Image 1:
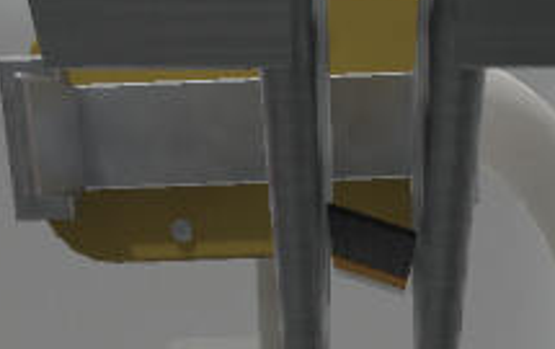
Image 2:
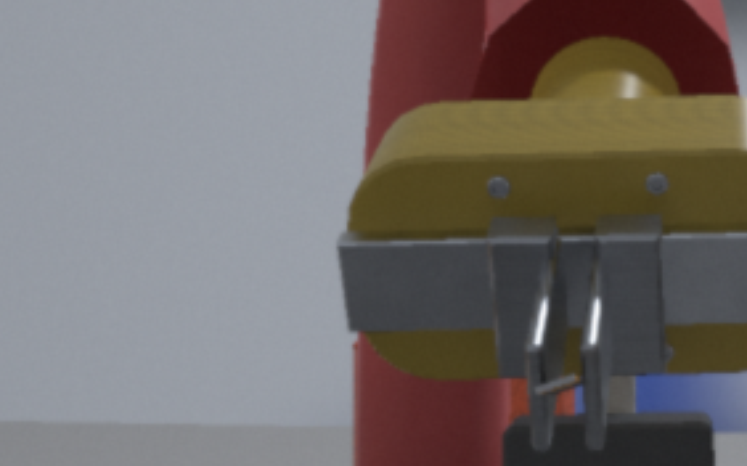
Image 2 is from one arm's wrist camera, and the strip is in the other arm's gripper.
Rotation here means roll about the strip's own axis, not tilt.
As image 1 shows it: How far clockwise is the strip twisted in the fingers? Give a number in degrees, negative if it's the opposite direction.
+18
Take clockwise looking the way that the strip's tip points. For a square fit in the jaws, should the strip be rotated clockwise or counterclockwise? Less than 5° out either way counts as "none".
counterclockwise
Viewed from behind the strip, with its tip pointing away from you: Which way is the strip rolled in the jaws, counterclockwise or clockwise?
clockwise
